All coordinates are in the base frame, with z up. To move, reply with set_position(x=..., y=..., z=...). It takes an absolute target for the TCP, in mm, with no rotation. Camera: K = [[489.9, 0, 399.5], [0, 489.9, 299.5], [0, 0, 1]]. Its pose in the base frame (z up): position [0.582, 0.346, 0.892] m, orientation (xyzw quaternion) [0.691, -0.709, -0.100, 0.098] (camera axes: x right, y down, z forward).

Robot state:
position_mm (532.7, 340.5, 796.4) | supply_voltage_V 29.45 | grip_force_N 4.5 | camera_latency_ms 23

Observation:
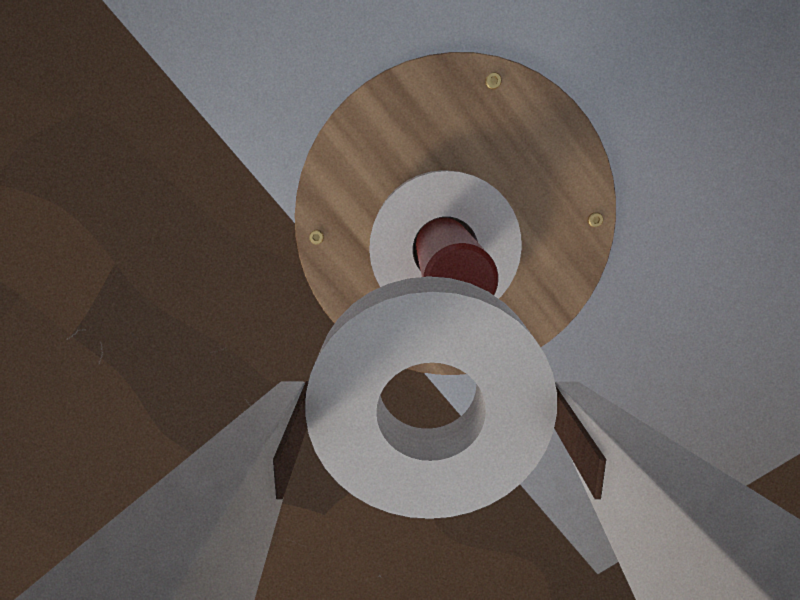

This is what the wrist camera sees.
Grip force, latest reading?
4.5 N
